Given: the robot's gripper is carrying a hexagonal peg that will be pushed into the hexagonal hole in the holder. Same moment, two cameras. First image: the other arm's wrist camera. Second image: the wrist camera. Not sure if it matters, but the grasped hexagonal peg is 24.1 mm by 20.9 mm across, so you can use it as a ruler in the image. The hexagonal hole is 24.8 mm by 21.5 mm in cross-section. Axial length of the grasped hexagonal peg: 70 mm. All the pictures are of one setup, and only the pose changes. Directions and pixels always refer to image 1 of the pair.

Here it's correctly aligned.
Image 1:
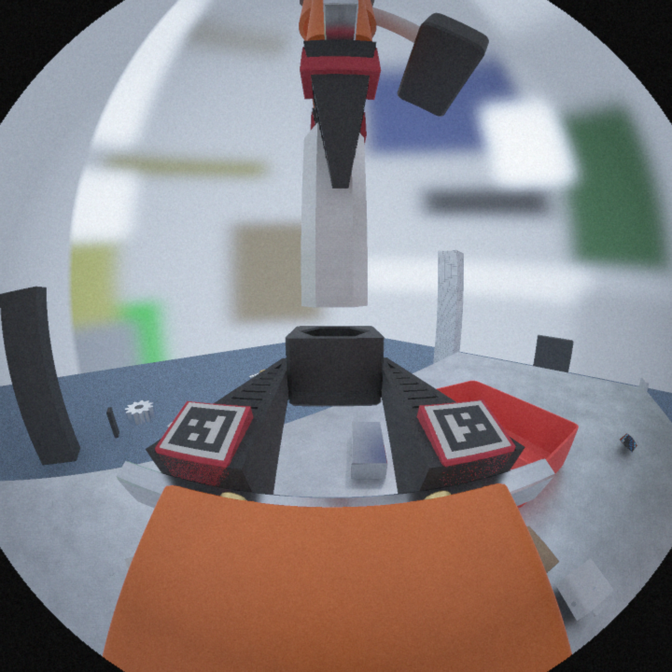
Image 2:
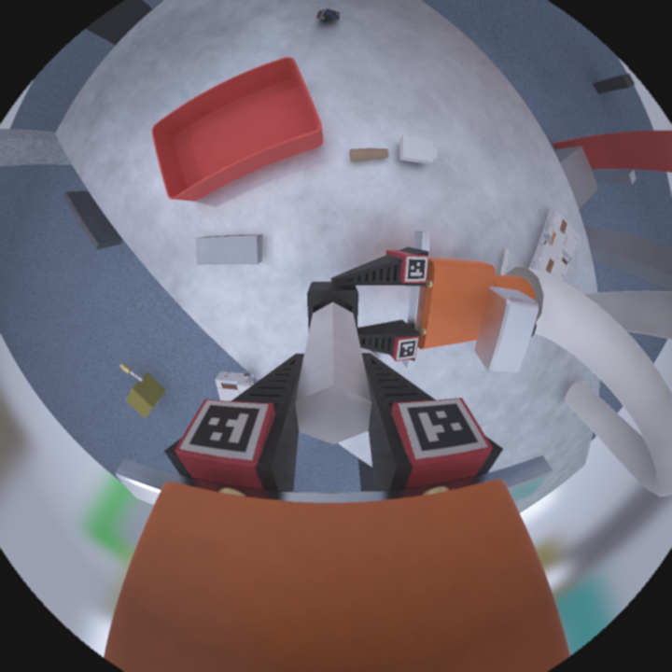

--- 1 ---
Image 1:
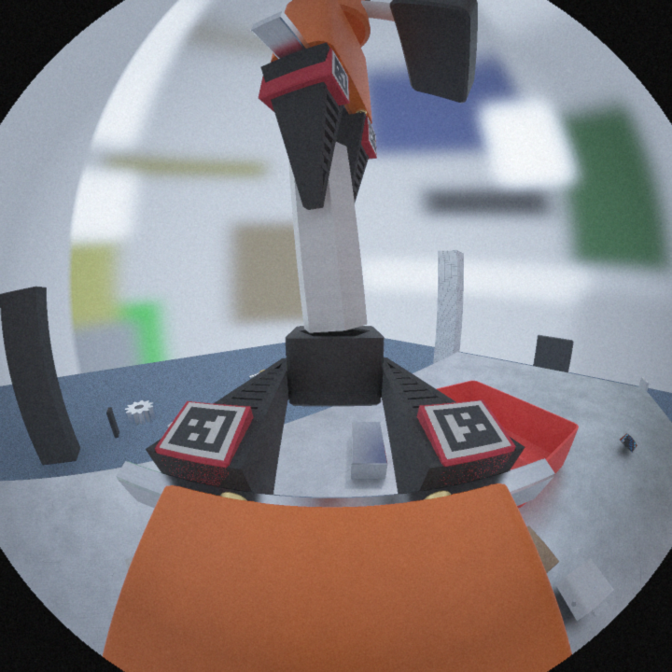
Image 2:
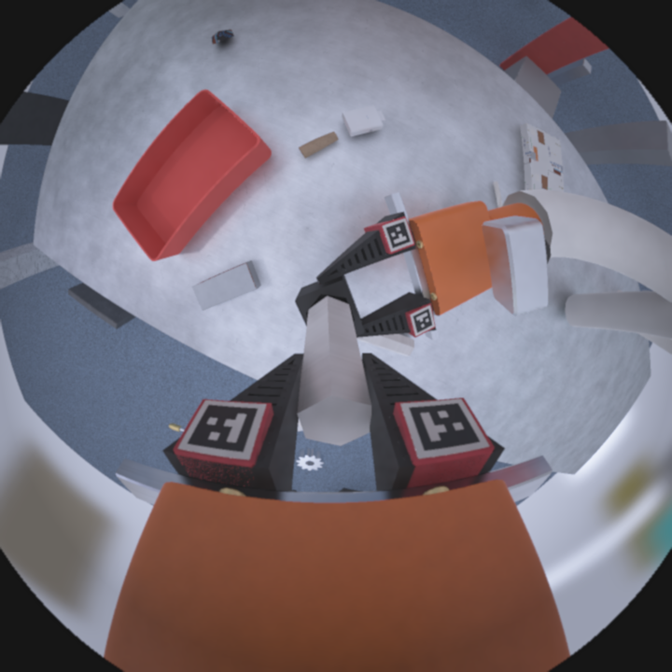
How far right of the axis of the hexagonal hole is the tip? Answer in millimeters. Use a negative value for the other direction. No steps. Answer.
0.1
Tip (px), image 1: (334, 326)
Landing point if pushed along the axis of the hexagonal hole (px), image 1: (334, 330)
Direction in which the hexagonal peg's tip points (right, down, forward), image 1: [0.10, 0.98, 0.17]

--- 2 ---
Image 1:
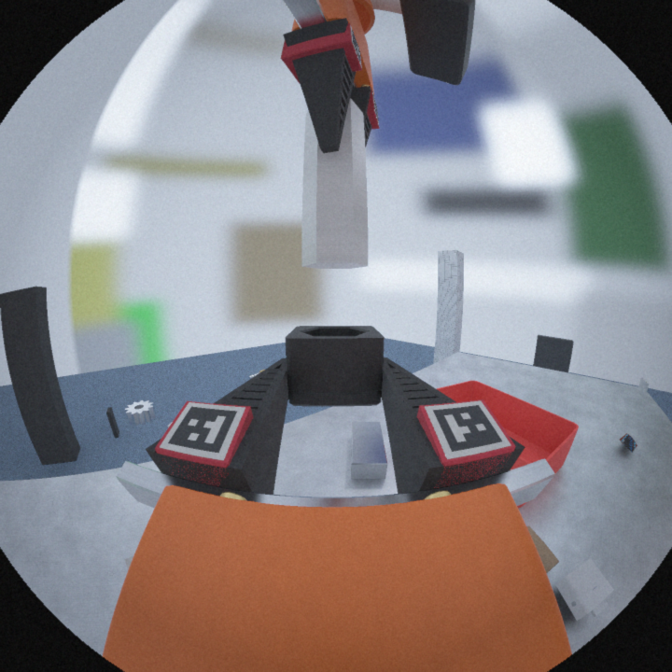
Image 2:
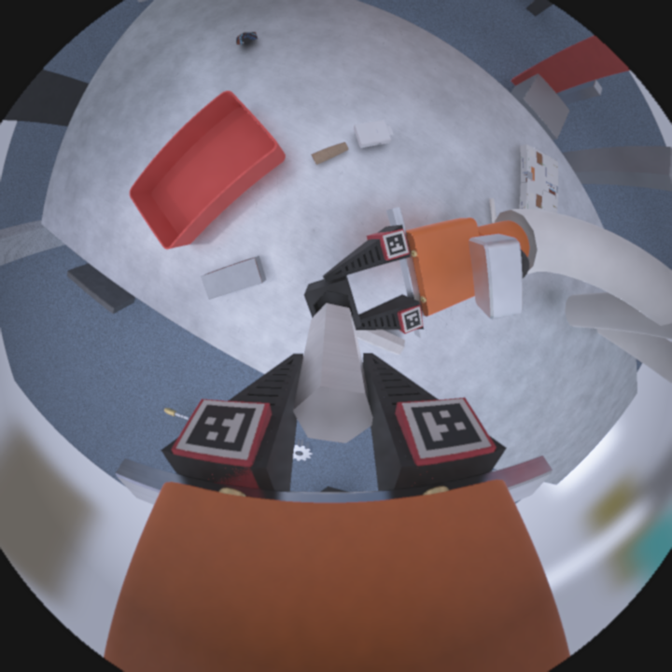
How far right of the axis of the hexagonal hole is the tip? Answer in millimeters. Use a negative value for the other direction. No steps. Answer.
0.3
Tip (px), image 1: (335, 266)
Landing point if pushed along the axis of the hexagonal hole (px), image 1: (335, 331)
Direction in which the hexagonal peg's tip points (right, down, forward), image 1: [0.00, 0.98, 0.18]
